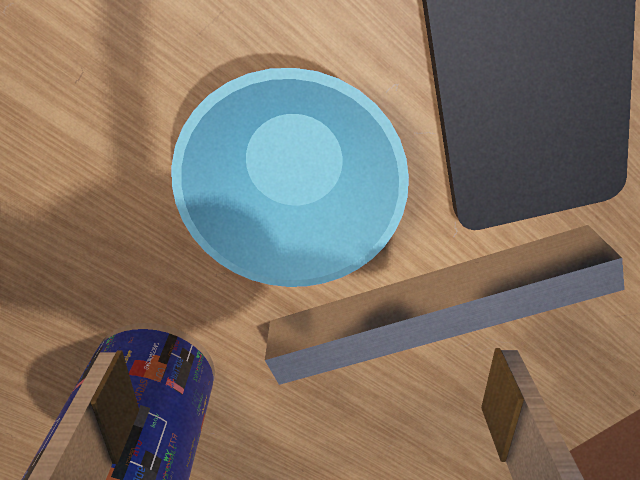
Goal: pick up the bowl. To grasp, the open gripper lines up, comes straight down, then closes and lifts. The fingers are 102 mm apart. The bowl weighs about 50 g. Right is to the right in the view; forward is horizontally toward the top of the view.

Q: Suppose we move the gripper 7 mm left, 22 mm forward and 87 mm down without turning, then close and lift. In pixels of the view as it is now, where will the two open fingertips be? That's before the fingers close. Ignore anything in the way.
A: (173, 188) and (416, 186)

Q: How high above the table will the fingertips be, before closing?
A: 12 mm

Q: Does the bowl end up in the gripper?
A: Yes
